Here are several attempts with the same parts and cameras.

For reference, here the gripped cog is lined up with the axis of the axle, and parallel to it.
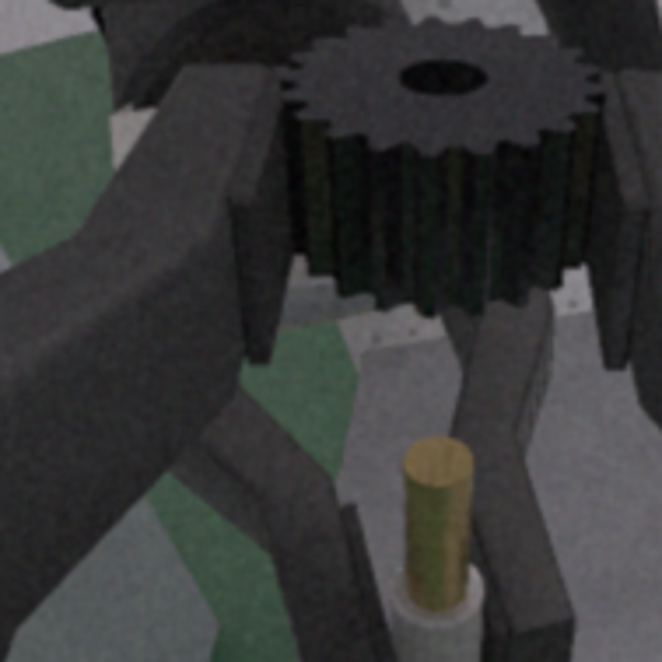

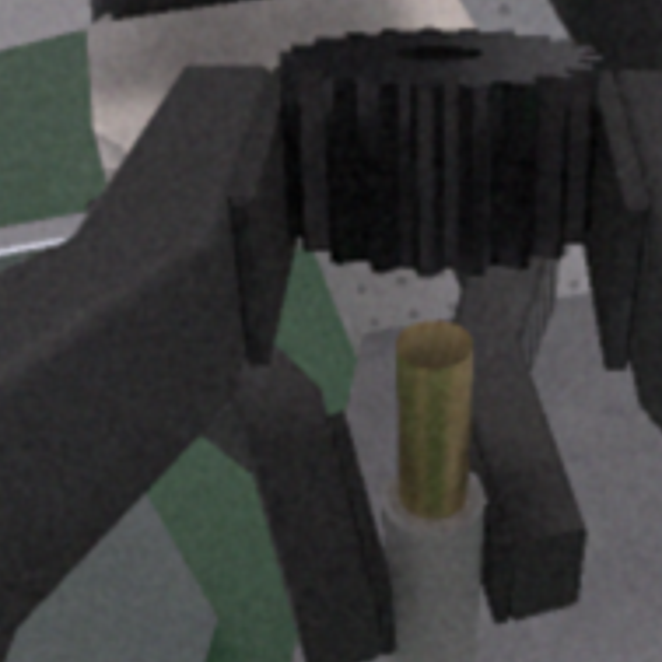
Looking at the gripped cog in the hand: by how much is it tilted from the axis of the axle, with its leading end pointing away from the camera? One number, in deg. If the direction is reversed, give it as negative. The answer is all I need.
-13
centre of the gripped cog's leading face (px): (439, 220)
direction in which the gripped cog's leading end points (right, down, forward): [0.00, 0.94, 0.35]

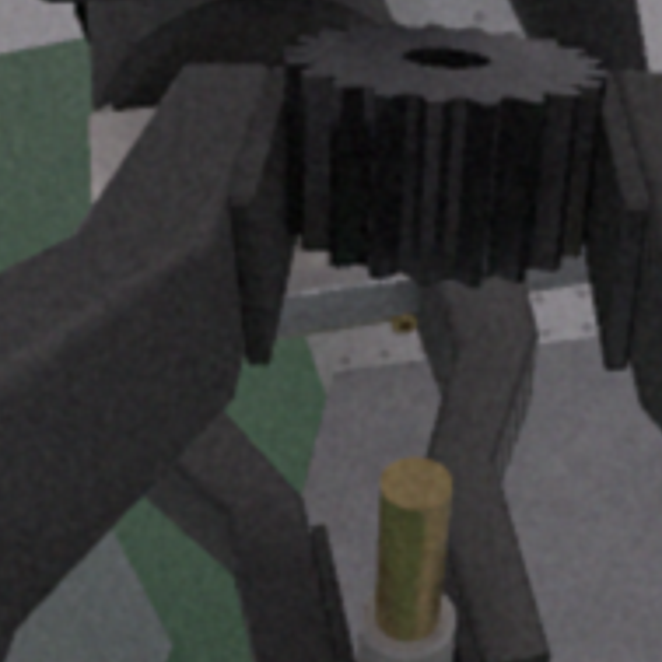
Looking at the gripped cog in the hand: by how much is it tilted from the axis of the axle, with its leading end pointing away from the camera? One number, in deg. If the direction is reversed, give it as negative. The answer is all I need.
-9
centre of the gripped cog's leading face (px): (436, 222)
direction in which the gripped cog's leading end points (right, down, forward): [-0.06, 0.92, 0.39]

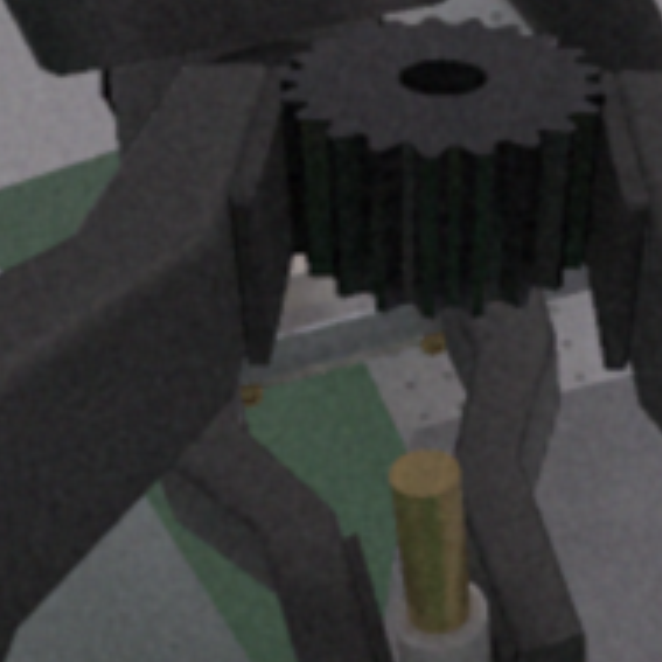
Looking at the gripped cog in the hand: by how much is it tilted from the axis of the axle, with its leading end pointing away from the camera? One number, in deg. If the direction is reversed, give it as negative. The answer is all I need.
5
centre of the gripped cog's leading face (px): (441, 229)
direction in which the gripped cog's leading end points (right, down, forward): [-0.02, 0.84, 0.55]

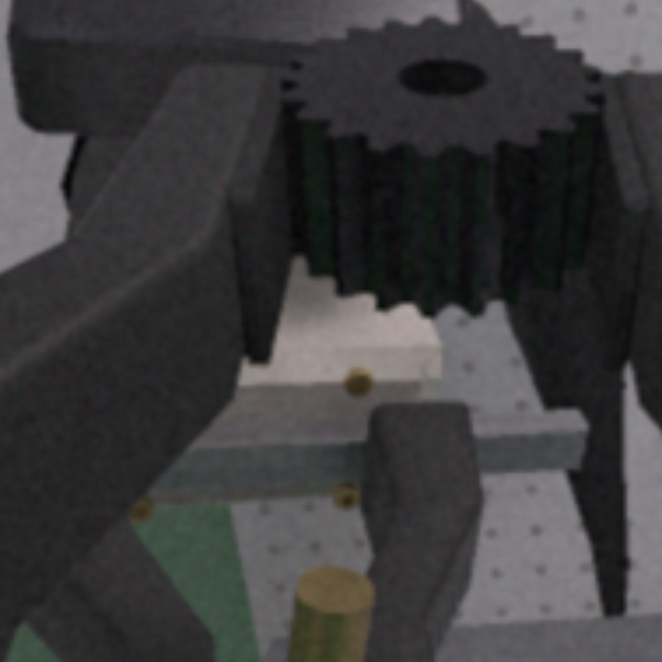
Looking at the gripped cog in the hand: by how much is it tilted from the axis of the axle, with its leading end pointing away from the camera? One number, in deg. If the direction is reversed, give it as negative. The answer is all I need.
17
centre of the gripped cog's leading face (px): (441, 229)
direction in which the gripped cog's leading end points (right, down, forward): [-0.02, 0.84, 0.55]

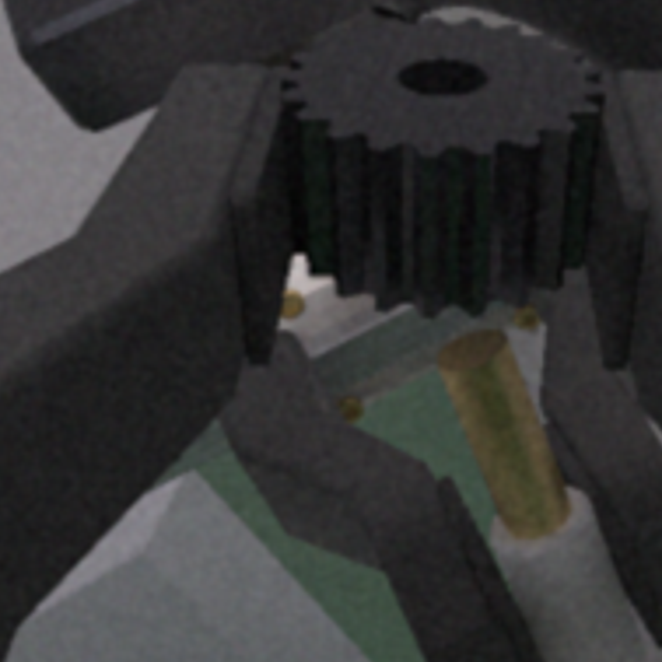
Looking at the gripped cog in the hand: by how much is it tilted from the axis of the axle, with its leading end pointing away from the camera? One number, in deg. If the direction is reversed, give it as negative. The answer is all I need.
16
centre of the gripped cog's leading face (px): (441, 229)
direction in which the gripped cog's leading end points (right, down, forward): [-0.02, 0.84, 0.55]

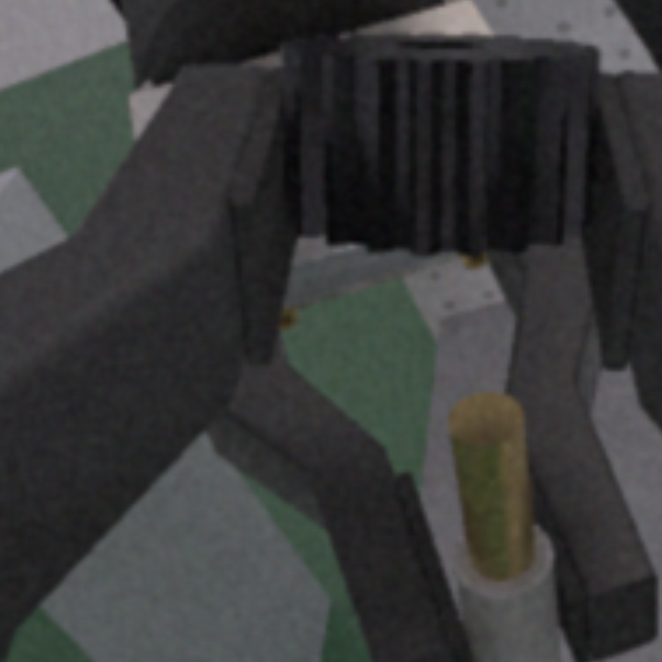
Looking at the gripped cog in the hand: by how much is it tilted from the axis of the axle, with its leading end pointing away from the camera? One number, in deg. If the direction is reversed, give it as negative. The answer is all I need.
-20
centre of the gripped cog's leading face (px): (438, 216)
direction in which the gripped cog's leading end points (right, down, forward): [-0.01, 0.97, 0.26]

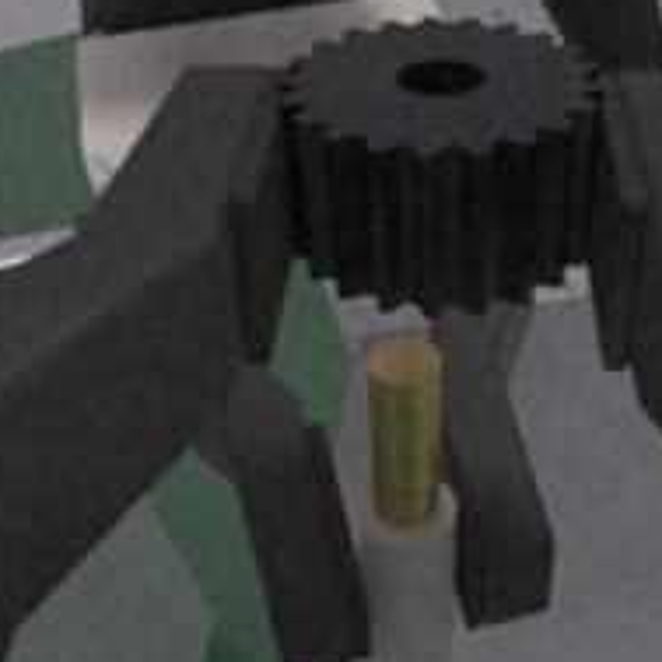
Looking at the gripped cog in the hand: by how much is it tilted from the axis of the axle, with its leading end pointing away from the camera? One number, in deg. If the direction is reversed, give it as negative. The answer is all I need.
0
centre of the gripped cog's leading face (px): (442, 229)
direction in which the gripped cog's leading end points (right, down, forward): [0.01, 0.84, 0.55]
